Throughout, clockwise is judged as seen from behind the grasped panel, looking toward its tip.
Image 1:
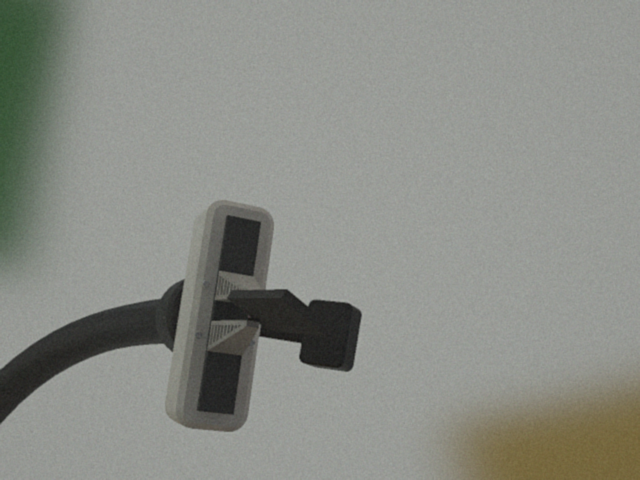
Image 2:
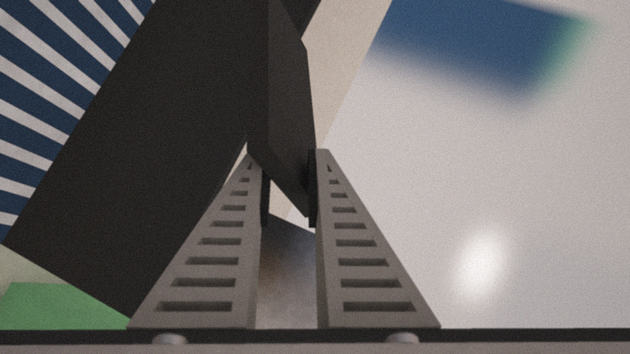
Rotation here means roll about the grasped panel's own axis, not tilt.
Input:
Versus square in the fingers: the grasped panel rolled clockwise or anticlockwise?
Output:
Anticlockwise
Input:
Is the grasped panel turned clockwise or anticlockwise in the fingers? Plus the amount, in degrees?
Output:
Anticlockwise, 27 deg
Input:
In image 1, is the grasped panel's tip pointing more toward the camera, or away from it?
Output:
Toward
